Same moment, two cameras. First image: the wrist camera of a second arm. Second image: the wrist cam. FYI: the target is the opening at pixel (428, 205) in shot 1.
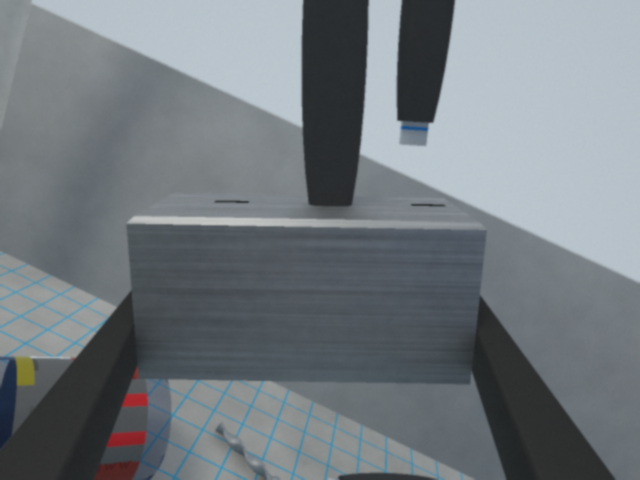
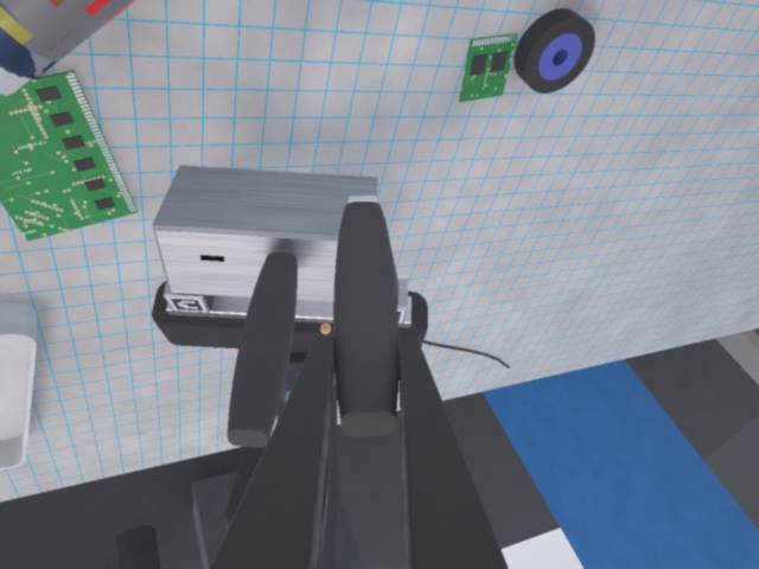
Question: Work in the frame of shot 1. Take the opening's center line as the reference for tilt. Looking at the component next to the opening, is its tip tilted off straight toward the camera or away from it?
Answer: Its tip is tilted off toward the camera.
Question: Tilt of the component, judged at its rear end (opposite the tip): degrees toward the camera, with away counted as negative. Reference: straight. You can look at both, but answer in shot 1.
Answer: -2°
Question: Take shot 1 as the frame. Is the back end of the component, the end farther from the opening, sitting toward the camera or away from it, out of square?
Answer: Away from it
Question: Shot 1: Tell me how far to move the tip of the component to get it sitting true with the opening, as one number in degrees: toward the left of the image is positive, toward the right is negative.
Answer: -2°
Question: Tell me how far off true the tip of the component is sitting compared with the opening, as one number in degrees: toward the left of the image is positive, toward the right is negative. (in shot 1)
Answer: 2°
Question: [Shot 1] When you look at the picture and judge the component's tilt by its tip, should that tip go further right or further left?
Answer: The tip should go further right.
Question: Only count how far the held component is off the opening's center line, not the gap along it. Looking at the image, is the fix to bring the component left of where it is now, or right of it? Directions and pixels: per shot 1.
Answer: The fix is to bring it right.
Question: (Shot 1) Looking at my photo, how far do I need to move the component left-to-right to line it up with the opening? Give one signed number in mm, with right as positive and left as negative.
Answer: +5 mm
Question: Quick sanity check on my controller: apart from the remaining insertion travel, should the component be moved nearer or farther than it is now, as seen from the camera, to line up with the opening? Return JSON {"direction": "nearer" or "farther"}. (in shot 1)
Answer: {"direction": "nearer"}
